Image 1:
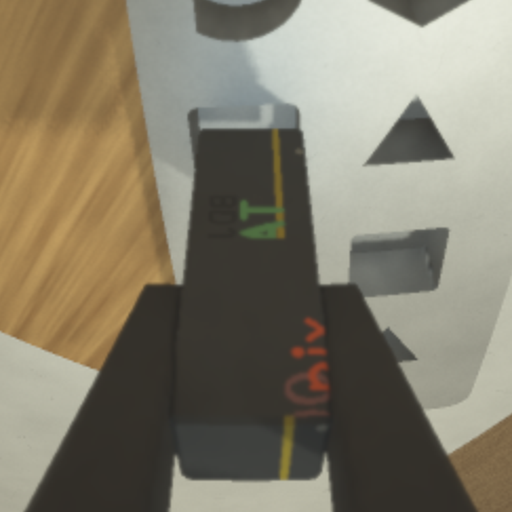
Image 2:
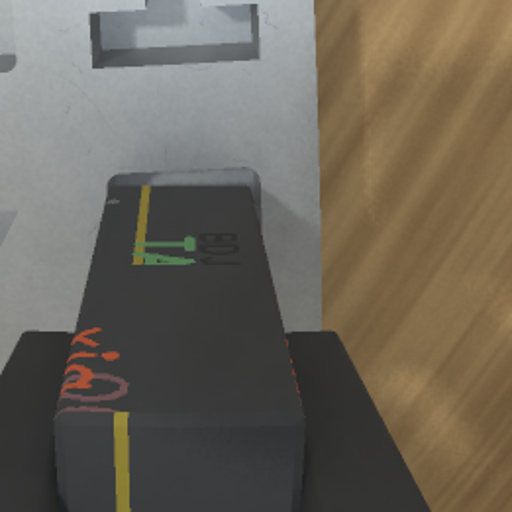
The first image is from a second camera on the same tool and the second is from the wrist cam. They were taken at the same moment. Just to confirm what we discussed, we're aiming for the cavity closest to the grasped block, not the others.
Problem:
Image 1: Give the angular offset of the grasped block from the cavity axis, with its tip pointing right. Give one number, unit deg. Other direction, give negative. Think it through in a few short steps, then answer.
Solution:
Tip at [251, 166]
50 mm back along its center line: [251, 379]
If it were straight, that would be at [251, 379]
The difference has a component of 0.0 px right
At about 6.94 px/mm, that's 0.0 / 6.94 = 0.0 mm
Its rear end leans asin(0.0 / 50) = 0° that way
Answer: 0
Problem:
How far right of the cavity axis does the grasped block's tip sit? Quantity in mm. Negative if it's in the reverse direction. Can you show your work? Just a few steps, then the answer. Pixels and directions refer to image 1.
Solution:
Tip at [251, 166], cavity at [246, 150]
Gap along the axis ≈ 4.5 mm
Pushed straight in, it lands at [251, 152]
Its miss has a component of 4.9 px right
Scale that way ≈ 4.83 px/mm
Offset = 4.9 / 4.83 = 1.0 mm
Answer: 1.0
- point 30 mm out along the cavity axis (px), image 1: [245, 257]
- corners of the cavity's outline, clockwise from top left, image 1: [186, 108], [299, 103], [300, 188], [197, 192]
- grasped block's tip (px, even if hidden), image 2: [179, 249]
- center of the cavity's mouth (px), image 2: [186, 242]
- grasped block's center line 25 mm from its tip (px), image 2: [179, 325]
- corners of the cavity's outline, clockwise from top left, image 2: [105, 174], [259, 166], [264, 305], [116, 312]
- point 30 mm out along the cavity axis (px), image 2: [188, 331]
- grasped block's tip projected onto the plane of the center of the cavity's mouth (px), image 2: [179, 238]
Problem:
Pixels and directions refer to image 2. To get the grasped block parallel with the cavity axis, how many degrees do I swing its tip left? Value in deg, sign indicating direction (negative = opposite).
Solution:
0
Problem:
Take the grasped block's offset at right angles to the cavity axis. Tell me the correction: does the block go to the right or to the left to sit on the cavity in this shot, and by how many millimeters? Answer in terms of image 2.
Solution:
To the right, 1.0 millimeters
